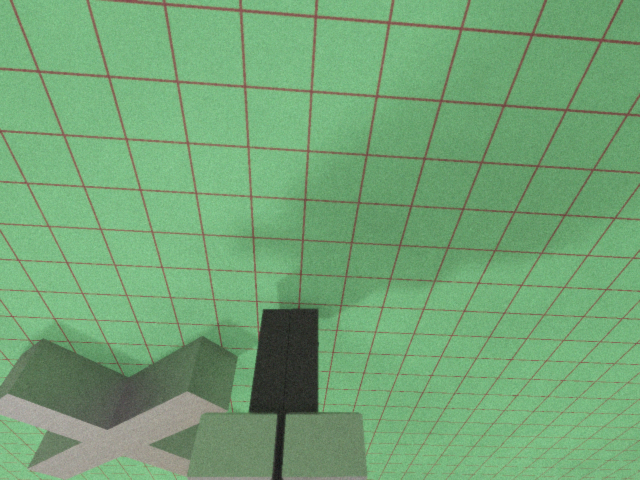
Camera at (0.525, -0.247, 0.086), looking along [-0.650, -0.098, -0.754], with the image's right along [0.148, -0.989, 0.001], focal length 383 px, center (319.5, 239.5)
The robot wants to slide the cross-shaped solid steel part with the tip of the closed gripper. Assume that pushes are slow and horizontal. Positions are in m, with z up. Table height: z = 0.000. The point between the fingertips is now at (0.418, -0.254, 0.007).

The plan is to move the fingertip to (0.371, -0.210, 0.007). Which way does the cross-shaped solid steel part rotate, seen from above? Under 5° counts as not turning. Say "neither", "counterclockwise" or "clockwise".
neither

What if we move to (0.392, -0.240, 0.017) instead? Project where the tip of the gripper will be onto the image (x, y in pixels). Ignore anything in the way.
(245, 388)

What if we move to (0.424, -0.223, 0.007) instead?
(199, 305)

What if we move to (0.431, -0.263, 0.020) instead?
(323, 336)
